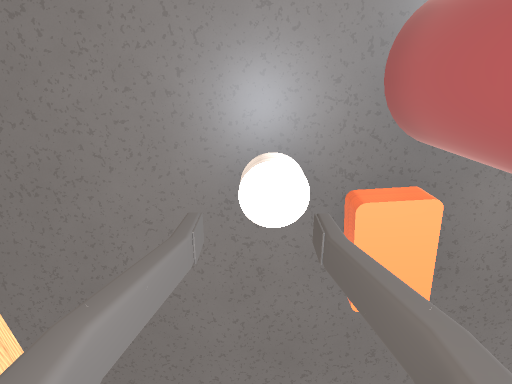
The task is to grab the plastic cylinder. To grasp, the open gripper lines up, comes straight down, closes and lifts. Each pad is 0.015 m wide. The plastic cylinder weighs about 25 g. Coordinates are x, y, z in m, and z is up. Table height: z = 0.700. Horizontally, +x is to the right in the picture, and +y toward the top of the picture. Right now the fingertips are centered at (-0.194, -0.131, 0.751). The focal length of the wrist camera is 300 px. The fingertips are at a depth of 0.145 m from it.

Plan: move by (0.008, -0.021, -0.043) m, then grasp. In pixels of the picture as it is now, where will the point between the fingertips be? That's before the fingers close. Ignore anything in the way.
(271, 227)

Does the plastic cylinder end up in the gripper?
No.
